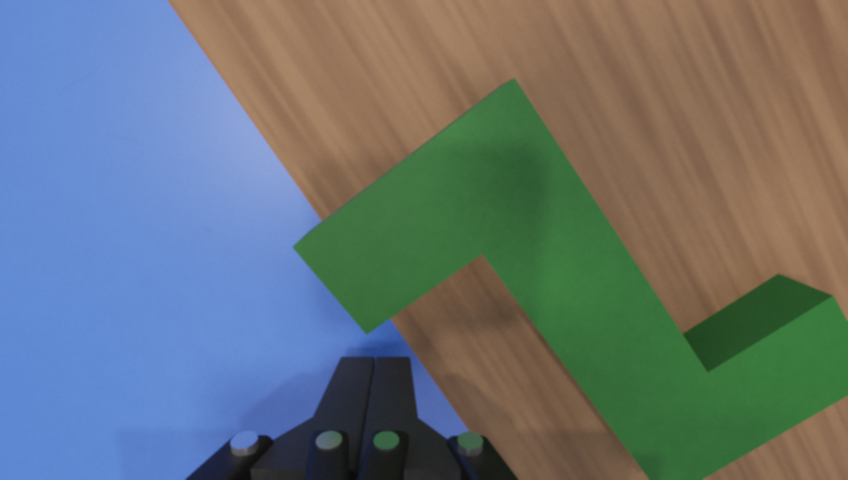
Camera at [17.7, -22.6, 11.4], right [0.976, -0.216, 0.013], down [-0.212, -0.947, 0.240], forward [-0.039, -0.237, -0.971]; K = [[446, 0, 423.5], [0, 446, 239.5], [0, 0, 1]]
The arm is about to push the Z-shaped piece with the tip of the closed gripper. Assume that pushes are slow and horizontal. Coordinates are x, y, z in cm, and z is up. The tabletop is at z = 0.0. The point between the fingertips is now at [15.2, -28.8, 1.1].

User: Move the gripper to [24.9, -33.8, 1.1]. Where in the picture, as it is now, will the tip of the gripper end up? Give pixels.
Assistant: [760, 476]

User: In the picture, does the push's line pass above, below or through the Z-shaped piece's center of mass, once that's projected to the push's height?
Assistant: Below it

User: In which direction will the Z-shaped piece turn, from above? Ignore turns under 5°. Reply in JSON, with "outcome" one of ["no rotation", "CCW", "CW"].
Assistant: {"outcome": "CCW"}
